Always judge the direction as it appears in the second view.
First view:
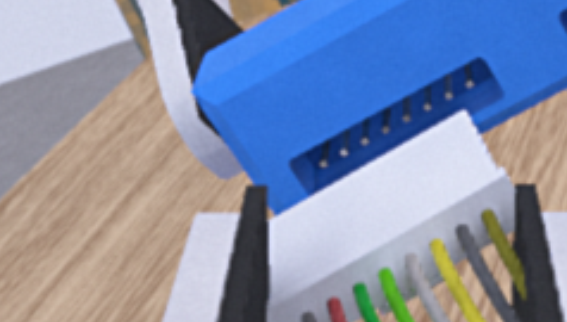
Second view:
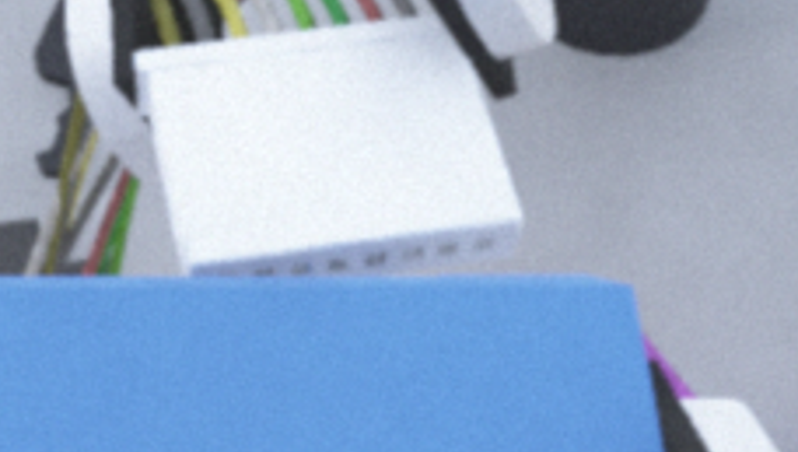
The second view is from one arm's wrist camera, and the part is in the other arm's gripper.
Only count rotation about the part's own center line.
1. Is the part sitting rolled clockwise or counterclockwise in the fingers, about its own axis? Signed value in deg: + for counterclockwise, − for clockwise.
-29

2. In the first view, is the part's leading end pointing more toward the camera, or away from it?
Away

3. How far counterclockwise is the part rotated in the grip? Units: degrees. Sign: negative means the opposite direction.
-29
